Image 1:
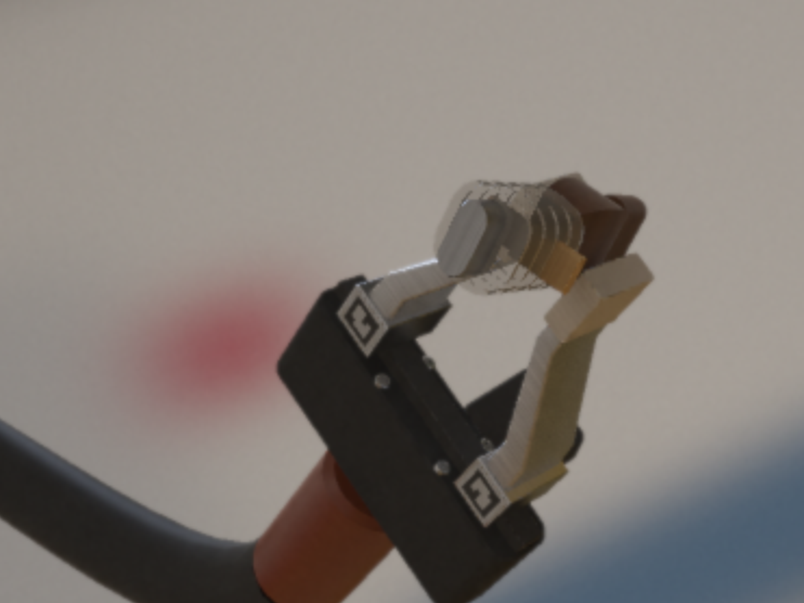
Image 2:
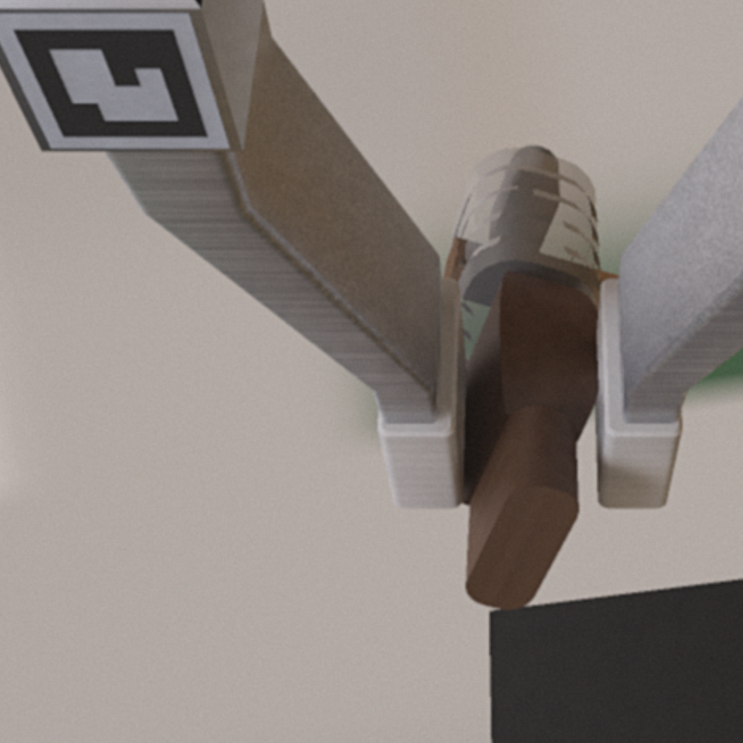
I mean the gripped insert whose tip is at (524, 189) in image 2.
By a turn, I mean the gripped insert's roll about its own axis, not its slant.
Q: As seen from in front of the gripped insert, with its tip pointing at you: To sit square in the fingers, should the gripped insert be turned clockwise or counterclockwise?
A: clockwise
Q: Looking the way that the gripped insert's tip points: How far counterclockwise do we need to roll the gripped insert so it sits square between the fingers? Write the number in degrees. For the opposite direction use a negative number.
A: 19
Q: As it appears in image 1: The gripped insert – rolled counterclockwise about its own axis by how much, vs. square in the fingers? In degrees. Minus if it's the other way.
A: 19
